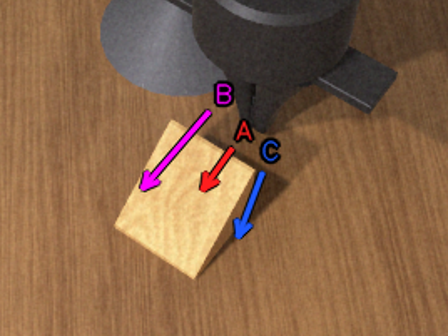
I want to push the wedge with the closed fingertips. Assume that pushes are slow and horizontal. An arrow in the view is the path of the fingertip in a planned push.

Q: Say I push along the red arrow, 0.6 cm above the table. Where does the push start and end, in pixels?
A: From (231, 149) to (203, 188)

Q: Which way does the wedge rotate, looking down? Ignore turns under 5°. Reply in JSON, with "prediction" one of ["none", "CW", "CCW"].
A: {"prediction": "none"}
